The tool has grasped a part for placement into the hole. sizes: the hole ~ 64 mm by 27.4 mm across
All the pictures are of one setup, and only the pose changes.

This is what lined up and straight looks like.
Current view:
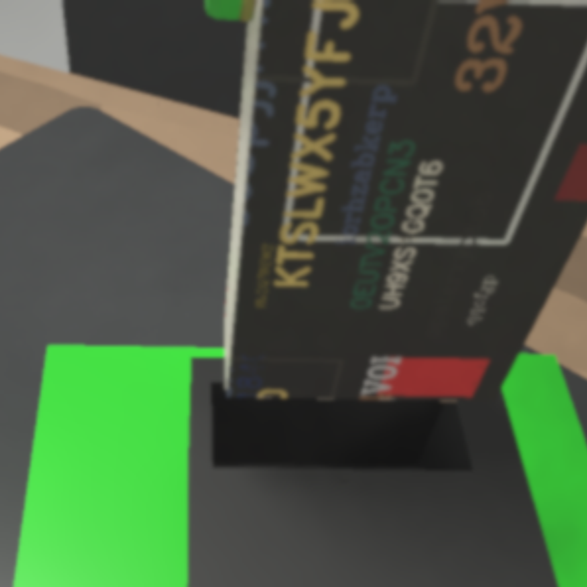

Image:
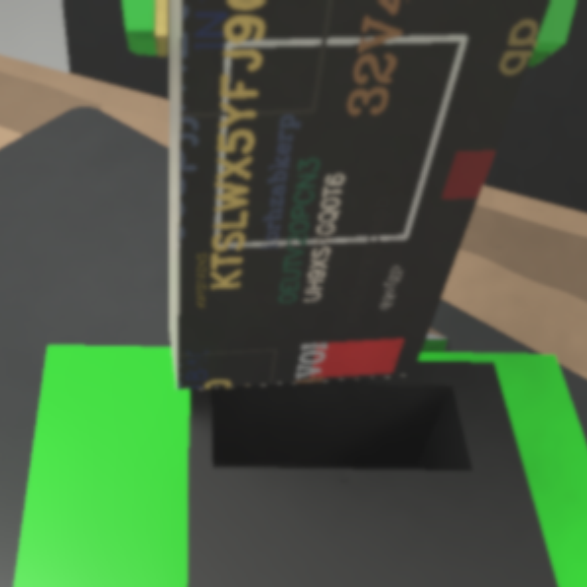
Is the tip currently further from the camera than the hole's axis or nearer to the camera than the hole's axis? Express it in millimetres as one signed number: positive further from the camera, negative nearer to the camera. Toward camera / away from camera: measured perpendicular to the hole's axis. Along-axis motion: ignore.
14

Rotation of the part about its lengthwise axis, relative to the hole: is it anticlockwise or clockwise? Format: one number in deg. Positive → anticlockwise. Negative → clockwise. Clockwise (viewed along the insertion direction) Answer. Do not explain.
6

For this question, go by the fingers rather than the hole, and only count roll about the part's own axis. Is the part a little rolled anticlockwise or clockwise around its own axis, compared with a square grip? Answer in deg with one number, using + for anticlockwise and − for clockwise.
6

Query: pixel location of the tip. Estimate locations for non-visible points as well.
[288, 351]

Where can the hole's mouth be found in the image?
[337, 424]

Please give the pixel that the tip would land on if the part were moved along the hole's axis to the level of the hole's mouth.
[284, 371]

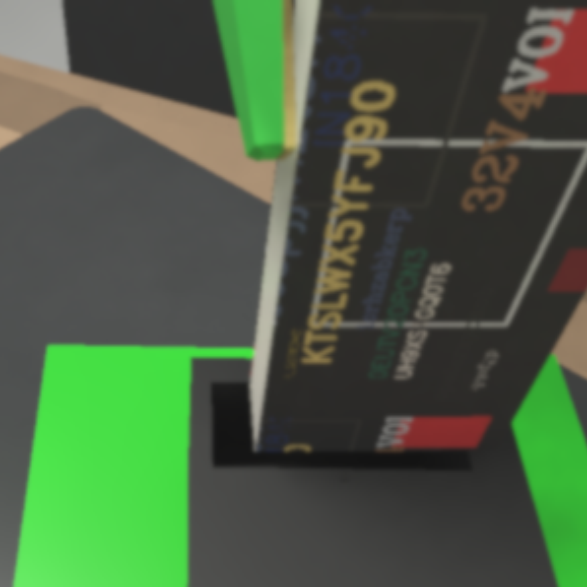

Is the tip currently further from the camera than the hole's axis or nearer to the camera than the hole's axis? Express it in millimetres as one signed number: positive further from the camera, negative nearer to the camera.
5

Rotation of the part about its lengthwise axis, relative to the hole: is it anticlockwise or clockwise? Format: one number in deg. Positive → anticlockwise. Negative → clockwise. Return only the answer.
1

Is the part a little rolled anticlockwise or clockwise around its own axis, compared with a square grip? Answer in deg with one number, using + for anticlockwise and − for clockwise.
-6

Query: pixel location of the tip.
[369, 417]

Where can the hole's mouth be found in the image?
[337, 424]

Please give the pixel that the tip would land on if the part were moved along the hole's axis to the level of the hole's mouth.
[369, 418]

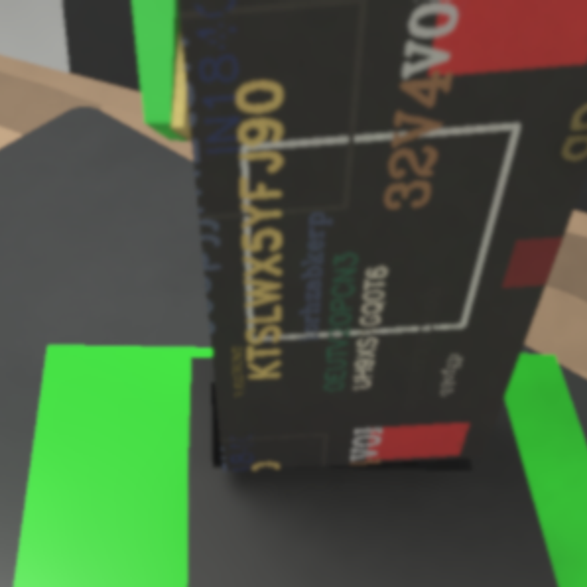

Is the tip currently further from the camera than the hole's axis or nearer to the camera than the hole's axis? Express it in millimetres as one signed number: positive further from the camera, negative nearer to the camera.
-7

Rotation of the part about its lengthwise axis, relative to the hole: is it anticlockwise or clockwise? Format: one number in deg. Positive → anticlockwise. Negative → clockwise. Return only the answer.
0

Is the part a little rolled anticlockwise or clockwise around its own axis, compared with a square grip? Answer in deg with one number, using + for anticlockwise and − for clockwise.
18

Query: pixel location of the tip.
[345, 427]

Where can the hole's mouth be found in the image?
[337, 424]

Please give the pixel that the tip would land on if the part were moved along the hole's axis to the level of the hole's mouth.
[339, 447]

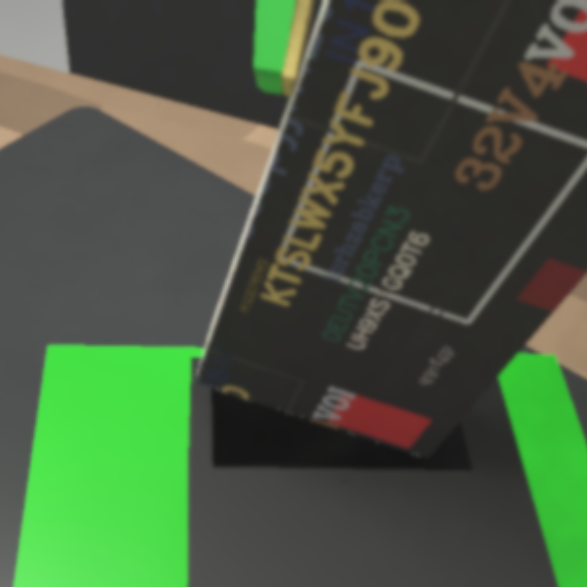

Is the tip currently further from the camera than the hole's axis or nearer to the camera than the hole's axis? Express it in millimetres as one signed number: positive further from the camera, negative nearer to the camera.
4

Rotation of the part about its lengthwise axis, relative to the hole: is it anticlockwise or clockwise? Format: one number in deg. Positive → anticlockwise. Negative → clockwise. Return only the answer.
-13

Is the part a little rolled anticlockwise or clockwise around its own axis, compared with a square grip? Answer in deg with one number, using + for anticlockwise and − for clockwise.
0

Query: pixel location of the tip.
[317, 387]

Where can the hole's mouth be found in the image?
[337, 424]

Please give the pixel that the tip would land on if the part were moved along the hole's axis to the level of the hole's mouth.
[312, 406]

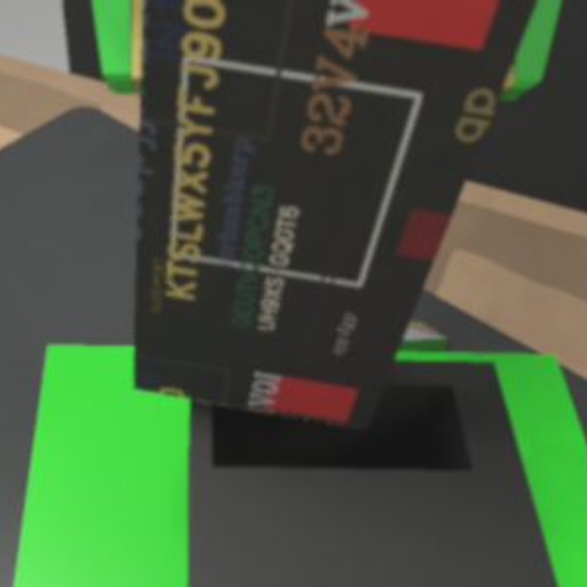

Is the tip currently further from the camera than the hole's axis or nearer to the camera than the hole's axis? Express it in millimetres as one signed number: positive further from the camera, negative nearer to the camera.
8

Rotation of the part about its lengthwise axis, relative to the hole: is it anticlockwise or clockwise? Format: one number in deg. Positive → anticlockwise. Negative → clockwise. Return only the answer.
-9

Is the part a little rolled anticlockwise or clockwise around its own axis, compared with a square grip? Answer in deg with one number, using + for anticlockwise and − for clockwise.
-9

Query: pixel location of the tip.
[253, 379]

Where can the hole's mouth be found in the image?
[337, 424]

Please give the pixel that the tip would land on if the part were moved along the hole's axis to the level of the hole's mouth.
[253, 384]

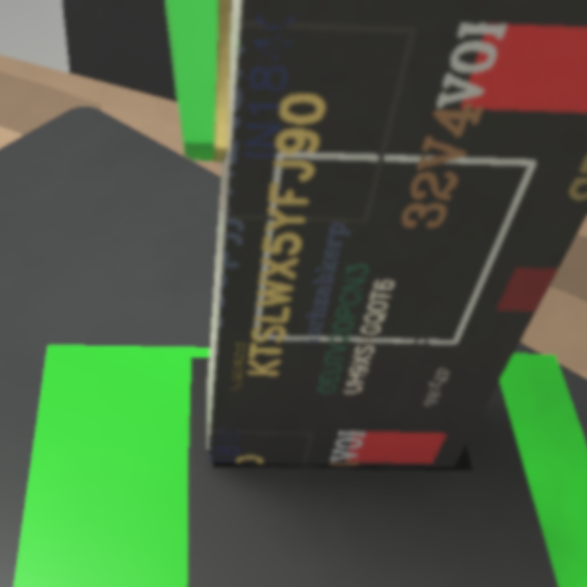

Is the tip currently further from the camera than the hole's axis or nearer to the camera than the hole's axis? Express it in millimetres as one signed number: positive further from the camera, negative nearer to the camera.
-3

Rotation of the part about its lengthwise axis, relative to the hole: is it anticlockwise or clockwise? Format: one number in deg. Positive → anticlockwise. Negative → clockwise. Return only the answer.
0

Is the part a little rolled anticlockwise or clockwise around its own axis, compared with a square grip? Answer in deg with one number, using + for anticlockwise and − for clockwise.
-1

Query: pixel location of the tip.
[326, 428]

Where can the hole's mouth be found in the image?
[337, 424]

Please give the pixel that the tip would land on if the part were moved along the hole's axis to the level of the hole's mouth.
[325, 432]

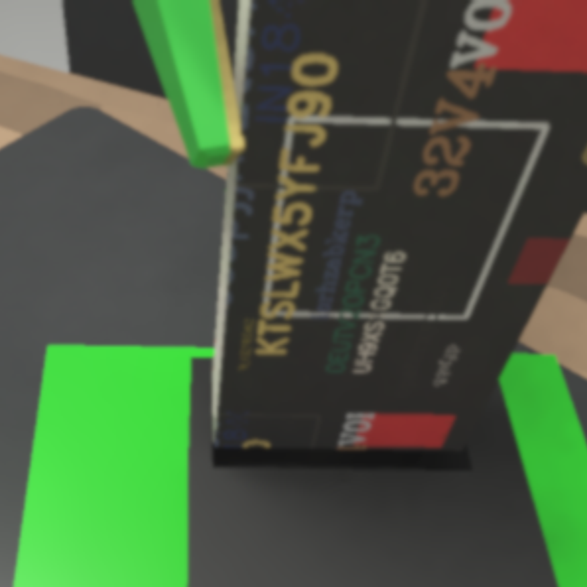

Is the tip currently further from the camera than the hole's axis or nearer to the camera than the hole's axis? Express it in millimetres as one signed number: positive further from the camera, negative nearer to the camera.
-1

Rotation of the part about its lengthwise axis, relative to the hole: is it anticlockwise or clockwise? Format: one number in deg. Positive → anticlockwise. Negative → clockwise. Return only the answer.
0

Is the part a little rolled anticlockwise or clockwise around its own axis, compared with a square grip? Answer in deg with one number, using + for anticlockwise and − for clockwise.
-14

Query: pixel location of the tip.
[333, 414]

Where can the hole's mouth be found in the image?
[337, 424]

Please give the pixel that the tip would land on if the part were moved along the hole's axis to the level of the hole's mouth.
[329, 426]
